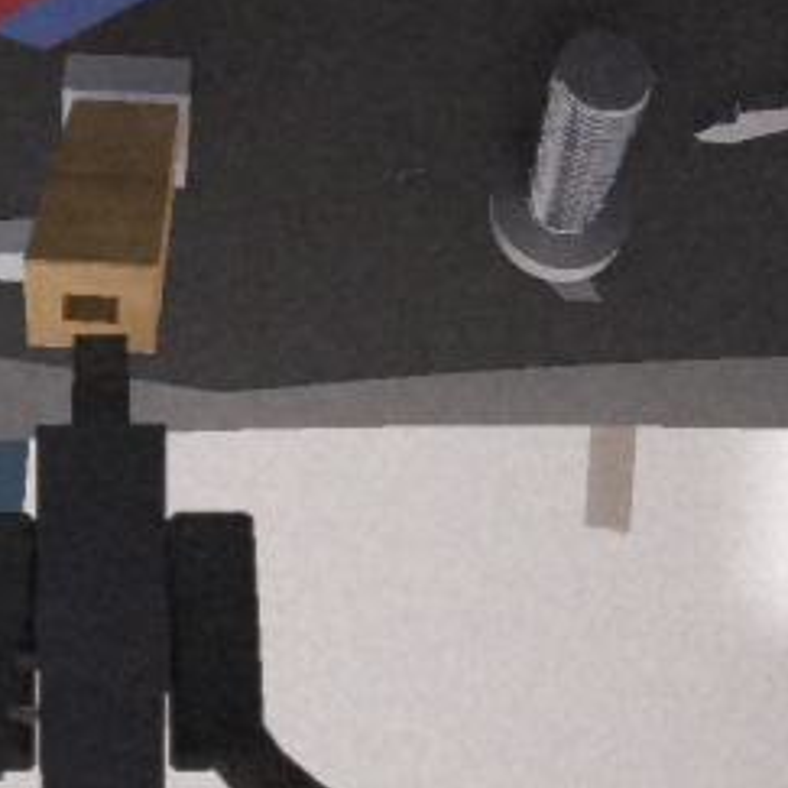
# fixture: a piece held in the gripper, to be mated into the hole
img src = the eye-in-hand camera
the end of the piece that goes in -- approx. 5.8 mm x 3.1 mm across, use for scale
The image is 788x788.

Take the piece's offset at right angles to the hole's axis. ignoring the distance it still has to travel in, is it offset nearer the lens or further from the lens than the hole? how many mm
nearer the lens, 1.6 mm

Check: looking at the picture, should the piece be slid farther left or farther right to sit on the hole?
Farther left

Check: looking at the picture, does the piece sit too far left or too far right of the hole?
Too far right

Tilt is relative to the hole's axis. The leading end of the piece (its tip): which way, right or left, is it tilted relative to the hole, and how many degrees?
Left, 7°

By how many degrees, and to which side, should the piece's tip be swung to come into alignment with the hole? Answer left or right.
7 degrees, right

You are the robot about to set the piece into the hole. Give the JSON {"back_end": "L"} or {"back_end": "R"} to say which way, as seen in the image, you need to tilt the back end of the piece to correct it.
{"back_end": "L"}
